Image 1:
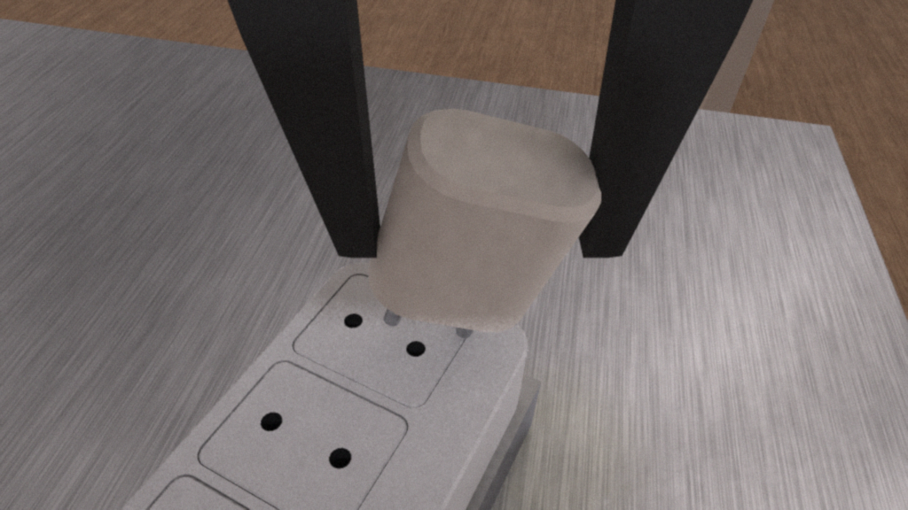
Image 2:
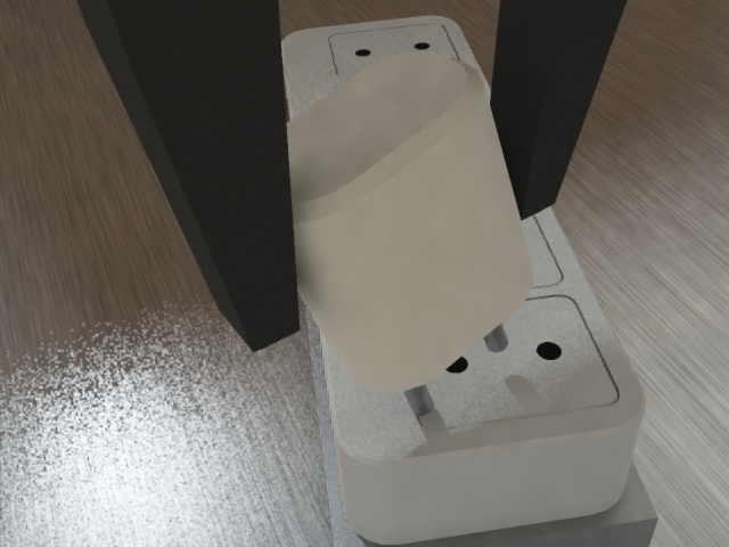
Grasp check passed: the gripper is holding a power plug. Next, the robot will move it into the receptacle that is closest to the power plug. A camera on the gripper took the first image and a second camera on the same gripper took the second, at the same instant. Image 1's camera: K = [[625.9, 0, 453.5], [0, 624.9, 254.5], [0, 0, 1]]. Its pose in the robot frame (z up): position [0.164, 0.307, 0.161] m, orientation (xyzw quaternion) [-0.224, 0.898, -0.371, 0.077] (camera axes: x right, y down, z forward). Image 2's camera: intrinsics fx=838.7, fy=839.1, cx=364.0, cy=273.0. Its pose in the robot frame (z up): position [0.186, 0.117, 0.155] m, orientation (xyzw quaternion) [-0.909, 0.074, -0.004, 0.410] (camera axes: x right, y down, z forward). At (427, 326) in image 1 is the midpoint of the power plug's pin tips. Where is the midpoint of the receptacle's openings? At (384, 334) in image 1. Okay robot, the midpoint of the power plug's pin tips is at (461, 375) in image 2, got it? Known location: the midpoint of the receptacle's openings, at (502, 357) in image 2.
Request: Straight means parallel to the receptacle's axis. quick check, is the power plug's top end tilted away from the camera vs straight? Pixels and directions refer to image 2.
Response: no
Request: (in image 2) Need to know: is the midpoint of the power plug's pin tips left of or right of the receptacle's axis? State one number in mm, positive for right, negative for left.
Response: -7.7
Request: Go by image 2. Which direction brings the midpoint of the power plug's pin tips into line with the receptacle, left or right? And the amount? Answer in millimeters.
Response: Right, 7.7 mm
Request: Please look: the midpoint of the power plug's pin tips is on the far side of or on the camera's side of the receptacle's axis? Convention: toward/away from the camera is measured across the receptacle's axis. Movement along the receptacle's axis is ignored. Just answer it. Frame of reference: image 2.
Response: Camera's side
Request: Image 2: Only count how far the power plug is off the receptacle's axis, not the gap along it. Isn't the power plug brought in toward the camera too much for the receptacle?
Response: Yes
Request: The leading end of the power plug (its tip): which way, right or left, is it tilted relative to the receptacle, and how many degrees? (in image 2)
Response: Right, 15°
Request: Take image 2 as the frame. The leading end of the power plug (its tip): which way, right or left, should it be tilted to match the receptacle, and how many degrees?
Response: Left, 15°
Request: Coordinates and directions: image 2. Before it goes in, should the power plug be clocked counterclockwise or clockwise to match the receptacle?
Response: clockwise
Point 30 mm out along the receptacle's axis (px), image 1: (377, 253)
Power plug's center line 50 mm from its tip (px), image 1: (490, 197)
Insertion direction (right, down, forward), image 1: [-0.03, 0.70, 0.71]
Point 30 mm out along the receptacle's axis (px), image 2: (512, 240)
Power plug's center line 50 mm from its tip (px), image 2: (381, 181)
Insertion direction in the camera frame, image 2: [0.05, 0.75, 0.66]
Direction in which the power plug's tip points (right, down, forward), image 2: [0.32, 0.67, 0.67]
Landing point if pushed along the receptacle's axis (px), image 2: (460, 386)
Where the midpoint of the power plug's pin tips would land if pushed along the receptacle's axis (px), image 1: (427, 333)
